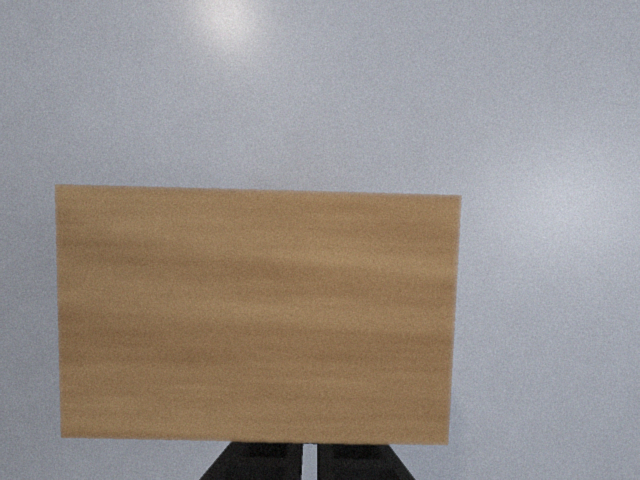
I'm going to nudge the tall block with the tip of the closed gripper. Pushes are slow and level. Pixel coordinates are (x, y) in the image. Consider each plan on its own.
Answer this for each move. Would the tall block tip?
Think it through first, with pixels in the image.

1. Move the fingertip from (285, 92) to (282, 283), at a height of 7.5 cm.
Center of mass: (288, 262)
The push is 7.5 cm up, and the edge of the base is 1.7 cm past the center of mass.
Tipping takes table friction over about 0.2, and most tables have more.
Answer: Yes.

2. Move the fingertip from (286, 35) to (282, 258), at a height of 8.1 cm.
Center of mass: (288, 262)
The push is 8.1 cm up, and the edge of the base is 1.7 cm past the center of mass.
Tipping takes table friction over about 0.2, and most tables have more.
Answer: Yes.
